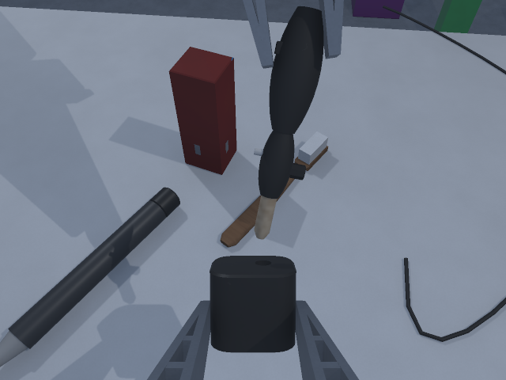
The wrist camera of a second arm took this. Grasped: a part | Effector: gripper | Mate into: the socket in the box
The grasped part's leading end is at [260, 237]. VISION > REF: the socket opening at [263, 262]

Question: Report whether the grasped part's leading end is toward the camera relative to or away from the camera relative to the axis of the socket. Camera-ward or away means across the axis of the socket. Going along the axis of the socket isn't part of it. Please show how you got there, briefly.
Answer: Tip at [260, 237], socket at [263, 262]
Gap along the axis ≈ 9.8 mm
Pushed straight in, it lands at [260, 265]
Its miss has a component of 2.8 px toward the camera
Scale that way ≈ 0.89 px/mm
Offset = 2.8 / 0.89 = 3.1 mm
Answer: toward

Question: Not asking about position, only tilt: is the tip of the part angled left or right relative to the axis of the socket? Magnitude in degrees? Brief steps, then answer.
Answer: Tip at [260, 237]
50 mm back along its center line: [292, 87]
If it were straight, that would be at [260, 85]
The difference has a component of 31.2 px right
At about 3.21 px/mm, that's 31.2 / 3.21 = 9.7 mm
Its rear end leans asin(9.7 / 50) = 11° that way, so its tip points left
Answer: left, 11°

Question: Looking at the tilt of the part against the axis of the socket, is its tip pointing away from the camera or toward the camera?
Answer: away
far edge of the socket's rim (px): [263, 260]
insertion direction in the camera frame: [0.00, 0.99, 0.13]
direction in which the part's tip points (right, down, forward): [-0.19, 0.94, 0.28]
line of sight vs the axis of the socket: 73°
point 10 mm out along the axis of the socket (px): [263, 234]
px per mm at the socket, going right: 2.9
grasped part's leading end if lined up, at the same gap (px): [263, 235]
